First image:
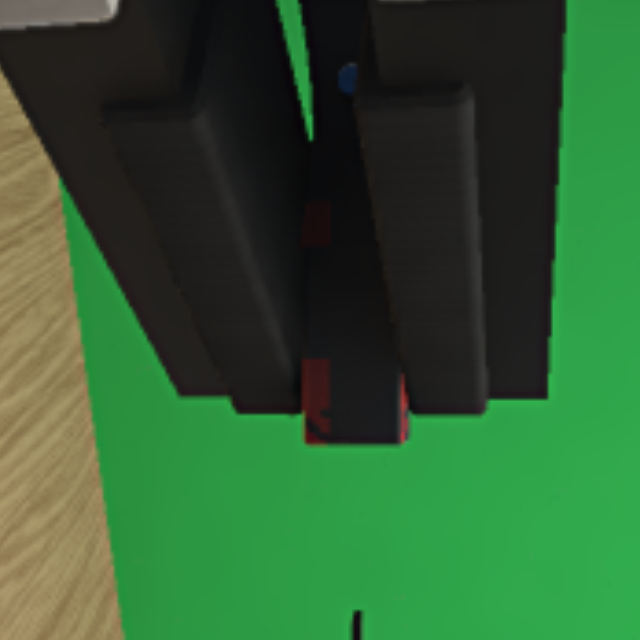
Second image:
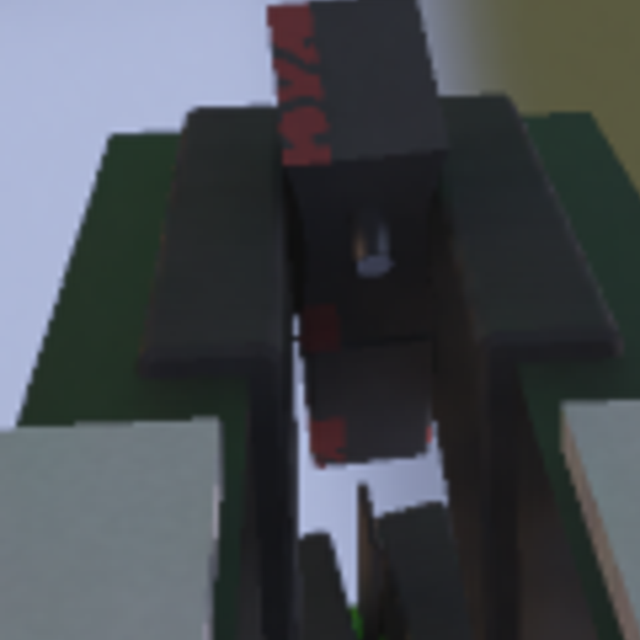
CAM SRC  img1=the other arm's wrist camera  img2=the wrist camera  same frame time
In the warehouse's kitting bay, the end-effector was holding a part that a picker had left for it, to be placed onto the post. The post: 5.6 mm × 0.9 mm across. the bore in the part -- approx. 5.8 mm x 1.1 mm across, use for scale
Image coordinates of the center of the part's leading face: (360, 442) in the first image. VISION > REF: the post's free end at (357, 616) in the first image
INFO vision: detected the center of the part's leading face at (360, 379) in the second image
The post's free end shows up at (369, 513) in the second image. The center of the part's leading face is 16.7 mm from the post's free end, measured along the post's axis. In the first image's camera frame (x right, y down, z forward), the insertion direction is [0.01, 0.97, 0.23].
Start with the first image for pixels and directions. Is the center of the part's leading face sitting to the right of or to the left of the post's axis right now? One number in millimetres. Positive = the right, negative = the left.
0.3

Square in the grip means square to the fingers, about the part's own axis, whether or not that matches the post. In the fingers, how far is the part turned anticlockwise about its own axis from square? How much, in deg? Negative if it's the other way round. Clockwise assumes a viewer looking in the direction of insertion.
4

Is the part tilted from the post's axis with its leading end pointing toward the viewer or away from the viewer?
toward

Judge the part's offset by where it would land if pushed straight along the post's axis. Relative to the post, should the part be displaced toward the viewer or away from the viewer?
Toward the viewer

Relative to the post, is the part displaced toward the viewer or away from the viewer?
Away from the viewer

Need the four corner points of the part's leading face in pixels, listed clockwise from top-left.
(303, 446), (323, 439), (410, 439), (402, 446)

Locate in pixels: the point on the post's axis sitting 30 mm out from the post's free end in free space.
(357, 301)

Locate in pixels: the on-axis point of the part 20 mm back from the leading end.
(360, 230)

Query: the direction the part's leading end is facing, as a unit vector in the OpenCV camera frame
[0.00, 0.98, 0.19]

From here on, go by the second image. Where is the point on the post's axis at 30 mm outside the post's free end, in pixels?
(370, 352)

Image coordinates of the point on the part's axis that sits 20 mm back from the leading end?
(357, 241)

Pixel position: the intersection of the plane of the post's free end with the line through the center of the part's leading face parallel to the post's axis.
(360, 464)

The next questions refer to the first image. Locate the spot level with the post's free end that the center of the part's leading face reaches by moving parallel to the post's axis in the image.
(359, 605)
